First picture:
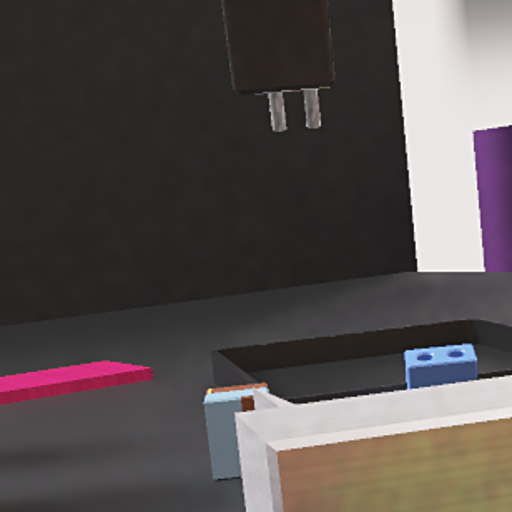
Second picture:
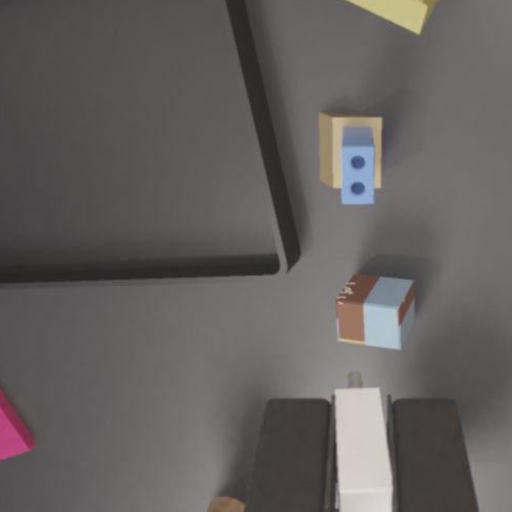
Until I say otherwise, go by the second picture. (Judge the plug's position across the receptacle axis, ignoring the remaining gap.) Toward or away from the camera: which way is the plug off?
Away from the camera
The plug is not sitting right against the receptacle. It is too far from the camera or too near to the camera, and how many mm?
Too far from the camera, by 29.8 mm.
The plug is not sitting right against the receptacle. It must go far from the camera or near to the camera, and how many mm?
Near to the camera, by 29.8 mm.
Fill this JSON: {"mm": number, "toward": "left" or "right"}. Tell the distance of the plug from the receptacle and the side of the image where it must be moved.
{"mm": 2.7, "toward": "right"}
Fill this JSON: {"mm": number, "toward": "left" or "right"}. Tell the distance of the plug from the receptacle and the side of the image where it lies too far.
{"mm": 2.7, "toward": "left"}
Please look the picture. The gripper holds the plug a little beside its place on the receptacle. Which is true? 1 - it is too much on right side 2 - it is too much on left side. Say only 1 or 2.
2
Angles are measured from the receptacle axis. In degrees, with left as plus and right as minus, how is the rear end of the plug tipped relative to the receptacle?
-2°
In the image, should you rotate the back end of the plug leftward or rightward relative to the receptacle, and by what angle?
Leftward, 2°
